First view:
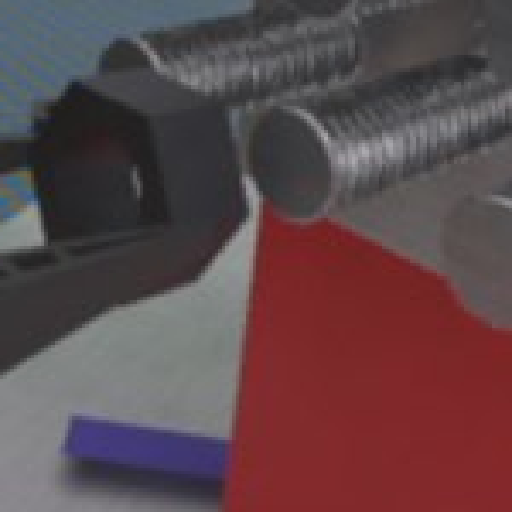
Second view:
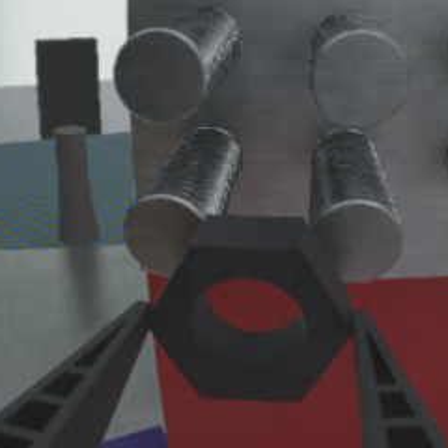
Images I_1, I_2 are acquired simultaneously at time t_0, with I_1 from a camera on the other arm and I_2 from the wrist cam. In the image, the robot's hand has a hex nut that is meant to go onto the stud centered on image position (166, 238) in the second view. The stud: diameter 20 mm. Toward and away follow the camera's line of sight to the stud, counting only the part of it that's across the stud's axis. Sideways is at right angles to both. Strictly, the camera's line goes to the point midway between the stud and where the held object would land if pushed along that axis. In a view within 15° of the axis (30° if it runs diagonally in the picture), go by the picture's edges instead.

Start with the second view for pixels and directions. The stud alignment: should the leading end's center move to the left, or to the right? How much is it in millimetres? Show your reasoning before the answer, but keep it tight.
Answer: Leading end at (256, 288), stud at (166, 238)
Gap along the axis ≈ 5.5 mm
Pushed straight on, it lands at (258, 276)
Its miss has a component of 99.8 px to the right
Scale that way ≈ 4.87 px/mm
Offset = 99.8 / 4.87 = 20.5 mm
Final answer: 20.5 mm left
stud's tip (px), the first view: (128, 89)
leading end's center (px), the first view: (173, 173)
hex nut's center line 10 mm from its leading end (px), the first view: (129, 184)
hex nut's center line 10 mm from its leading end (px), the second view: (251, 311)
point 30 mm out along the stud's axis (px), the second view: (126, 311)
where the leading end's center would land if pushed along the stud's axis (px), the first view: (196, 166)
